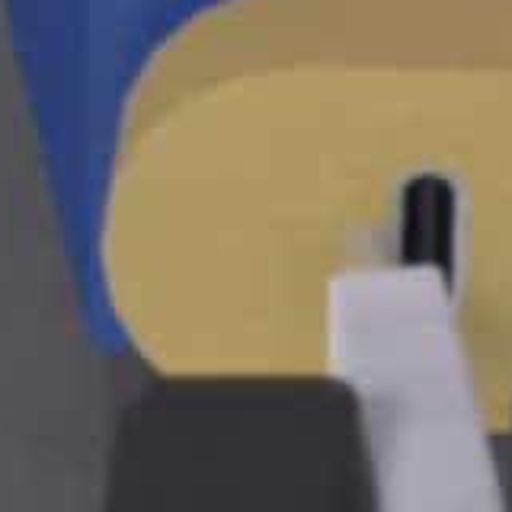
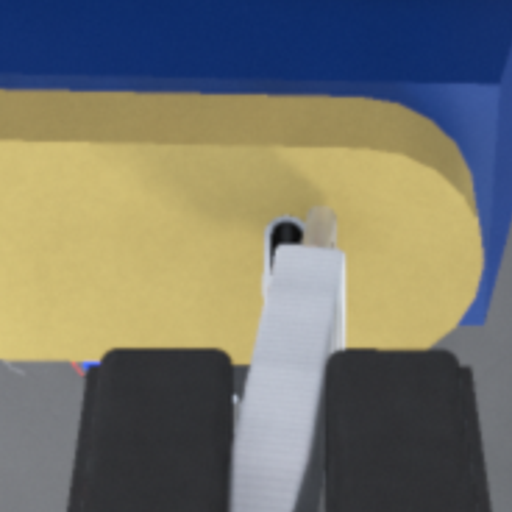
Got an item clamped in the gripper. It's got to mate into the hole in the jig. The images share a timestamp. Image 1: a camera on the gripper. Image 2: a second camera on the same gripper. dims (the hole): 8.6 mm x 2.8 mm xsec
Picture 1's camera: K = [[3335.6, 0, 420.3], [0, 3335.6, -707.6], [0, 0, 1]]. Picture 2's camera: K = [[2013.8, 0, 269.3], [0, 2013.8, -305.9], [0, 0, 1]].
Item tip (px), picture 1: (368, 291)
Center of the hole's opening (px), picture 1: (427, 244)
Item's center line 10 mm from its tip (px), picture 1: (392, 397)
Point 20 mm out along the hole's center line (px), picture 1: (425, 499)
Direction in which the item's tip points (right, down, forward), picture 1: [-0.14, -0.23, 0.96]
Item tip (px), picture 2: (322, 243)
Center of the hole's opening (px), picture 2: (286, 264)
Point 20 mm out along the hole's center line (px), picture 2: (286, 417)
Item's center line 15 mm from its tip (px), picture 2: (298, 365)
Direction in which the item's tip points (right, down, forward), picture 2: [0.15, -0.39, 0.91]
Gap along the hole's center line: 0.6 mm
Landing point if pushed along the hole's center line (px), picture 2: (322, 239)
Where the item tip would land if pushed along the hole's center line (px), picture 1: (368, 284)
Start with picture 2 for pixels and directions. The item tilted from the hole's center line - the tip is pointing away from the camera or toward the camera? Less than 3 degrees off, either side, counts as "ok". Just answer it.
Toward
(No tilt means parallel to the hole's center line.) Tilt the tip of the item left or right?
Left
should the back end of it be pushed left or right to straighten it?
right
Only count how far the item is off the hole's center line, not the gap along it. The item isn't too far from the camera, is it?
No, it isn't.
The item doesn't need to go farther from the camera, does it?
Yes, it does.
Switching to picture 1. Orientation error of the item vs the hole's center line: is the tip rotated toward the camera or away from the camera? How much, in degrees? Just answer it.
Away, 5 degrees
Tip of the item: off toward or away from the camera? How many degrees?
Away, 5°
